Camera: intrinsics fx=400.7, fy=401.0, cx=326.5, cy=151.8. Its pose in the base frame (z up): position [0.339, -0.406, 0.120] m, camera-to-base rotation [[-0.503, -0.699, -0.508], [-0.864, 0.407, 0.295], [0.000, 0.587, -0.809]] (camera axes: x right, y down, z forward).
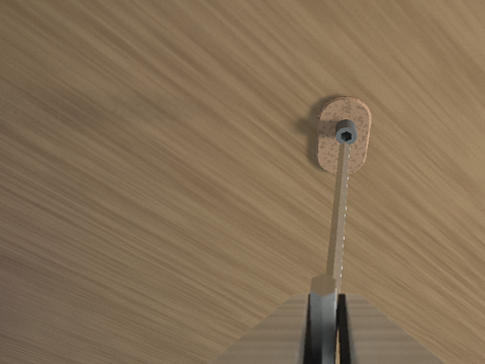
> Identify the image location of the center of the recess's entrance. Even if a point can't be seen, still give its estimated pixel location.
[346, 136]
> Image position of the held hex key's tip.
[344, 147]
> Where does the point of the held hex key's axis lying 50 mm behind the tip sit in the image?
[332, 290]
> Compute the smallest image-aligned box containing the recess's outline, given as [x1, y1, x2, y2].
[340, 131, 351, 141]
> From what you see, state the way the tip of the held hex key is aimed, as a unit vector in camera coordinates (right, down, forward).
[0.08, -0.55, 0.83]
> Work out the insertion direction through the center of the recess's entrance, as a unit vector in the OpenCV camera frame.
[0.00, -0.59, 0.81]
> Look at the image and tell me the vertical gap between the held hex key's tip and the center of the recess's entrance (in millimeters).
17.2 mm
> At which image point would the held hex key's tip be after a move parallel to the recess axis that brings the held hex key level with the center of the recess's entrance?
[342, 116]
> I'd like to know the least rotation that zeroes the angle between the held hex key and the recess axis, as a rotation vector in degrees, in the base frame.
[3, -5, 0]
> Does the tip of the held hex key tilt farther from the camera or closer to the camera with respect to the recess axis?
farther
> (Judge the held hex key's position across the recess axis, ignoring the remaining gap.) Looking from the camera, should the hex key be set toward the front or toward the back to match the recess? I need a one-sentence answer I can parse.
It should be set toward the back.
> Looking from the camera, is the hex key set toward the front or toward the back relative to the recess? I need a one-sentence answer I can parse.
It is set toward the front.
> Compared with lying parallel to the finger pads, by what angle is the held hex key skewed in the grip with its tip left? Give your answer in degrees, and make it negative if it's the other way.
-5
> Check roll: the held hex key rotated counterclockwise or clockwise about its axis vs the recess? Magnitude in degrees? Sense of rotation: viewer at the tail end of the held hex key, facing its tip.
Unclear from this view: somewhere between 19 degrees clockwise and 9 degrees counterclockwise. I'd look again from closer, or from another side.
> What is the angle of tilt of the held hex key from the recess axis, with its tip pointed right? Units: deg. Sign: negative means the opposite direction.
5
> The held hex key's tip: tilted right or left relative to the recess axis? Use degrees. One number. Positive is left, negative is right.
-5
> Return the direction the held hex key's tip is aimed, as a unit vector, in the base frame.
[-0.08, -0.05, -1.00]
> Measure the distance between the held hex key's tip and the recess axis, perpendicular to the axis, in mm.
7.9 mm
